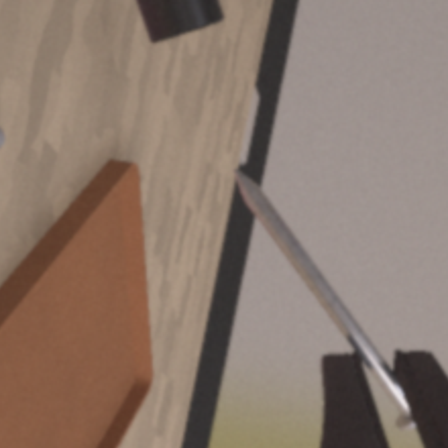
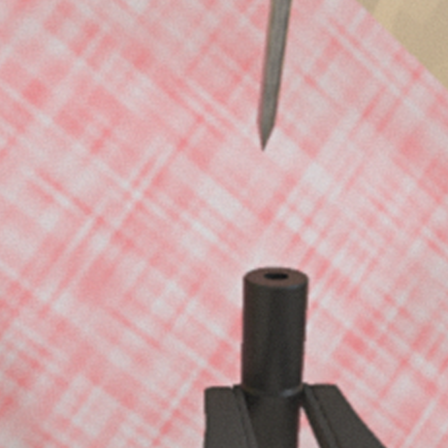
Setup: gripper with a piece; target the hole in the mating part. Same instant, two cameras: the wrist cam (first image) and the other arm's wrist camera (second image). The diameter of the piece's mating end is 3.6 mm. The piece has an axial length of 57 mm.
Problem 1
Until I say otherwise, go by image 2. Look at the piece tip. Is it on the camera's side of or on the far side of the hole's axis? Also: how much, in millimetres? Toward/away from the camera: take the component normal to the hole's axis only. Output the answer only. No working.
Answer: 0 mm
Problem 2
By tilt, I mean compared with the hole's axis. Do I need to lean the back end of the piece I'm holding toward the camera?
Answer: No.
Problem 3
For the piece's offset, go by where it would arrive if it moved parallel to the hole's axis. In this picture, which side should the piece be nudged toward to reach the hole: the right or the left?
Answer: It should be nudged toward the right.
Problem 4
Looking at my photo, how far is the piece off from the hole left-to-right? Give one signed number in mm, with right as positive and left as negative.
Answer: -3 mm
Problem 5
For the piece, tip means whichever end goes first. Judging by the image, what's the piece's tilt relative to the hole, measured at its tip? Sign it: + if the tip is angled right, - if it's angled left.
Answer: -5°
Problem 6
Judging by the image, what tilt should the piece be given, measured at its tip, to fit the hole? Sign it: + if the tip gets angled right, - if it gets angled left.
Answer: 5°
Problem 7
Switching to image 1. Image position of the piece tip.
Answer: (234, 169)
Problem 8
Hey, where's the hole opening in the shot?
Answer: (188, 32)
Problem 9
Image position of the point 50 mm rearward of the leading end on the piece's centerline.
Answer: (394, 389)
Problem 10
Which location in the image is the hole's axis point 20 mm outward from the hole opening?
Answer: (228, 157)
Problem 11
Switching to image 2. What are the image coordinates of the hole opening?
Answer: (276, 276)
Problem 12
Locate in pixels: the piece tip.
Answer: (262, 150)
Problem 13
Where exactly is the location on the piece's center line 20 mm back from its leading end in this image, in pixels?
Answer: (276, 33)
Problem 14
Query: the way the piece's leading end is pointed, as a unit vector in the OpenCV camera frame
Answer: [-0.06, 0.68, 0.73]
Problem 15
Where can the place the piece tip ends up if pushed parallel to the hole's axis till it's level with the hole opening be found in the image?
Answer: (258, 276)
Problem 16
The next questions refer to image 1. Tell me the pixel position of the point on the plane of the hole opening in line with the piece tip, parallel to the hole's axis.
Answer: (189, 31)
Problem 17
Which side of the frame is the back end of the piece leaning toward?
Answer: Right
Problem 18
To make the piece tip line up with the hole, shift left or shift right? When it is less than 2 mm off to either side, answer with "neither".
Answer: neither
